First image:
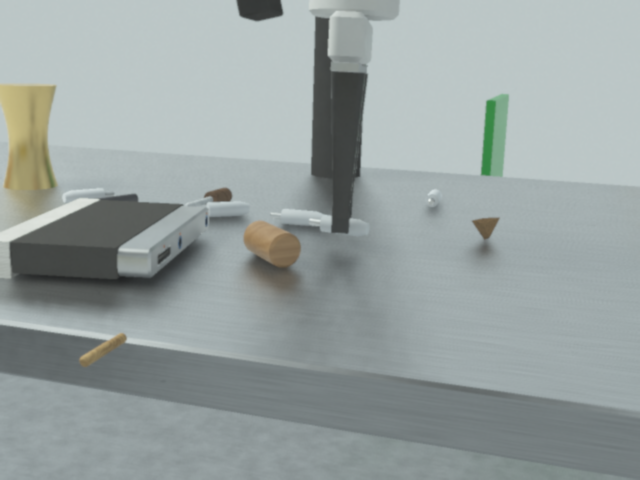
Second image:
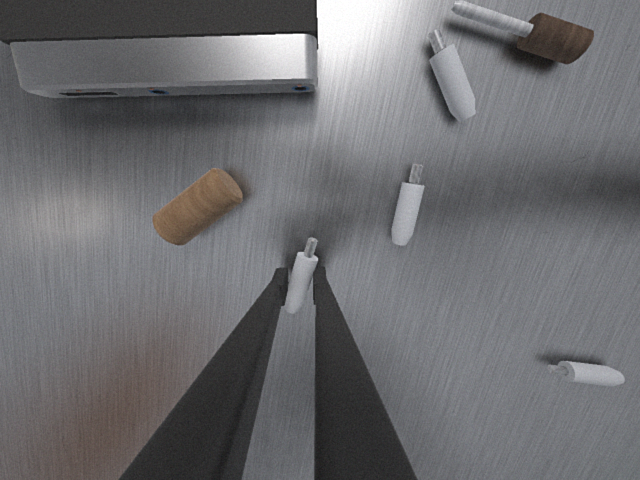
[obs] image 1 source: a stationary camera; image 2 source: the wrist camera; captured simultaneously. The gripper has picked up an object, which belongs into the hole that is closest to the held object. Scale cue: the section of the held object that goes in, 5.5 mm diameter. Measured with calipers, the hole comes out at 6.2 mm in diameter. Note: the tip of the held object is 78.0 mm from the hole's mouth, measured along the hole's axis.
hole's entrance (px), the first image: (206, 221)
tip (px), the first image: (309, 221)
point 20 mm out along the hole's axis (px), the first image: (232, 222)
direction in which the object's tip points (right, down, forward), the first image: [-0.91, -0.13, 0.39]
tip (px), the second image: (313, 238)
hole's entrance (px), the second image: (300, 88)
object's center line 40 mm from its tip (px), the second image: (294, 300)
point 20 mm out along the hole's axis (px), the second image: (301, 130)
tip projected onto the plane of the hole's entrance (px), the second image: (309, 86)
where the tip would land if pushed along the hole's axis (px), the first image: (208, 216)
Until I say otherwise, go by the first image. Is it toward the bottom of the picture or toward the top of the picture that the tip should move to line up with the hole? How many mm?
down, 3.8 mm
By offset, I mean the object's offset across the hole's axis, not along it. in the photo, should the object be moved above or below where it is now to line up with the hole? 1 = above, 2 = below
2
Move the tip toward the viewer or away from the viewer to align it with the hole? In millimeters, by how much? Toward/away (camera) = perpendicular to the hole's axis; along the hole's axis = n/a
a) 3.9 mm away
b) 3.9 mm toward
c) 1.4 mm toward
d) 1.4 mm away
b
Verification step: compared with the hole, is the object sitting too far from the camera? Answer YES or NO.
YES
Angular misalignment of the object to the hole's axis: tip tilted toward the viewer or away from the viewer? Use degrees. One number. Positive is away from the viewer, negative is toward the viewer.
18
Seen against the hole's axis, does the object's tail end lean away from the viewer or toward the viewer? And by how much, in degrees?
toward, 18°
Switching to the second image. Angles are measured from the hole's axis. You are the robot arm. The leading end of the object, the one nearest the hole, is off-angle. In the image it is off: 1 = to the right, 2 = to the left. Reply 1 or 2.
1
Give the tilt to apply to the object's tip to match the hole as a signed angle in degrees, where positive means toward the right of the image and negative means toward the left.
-18°
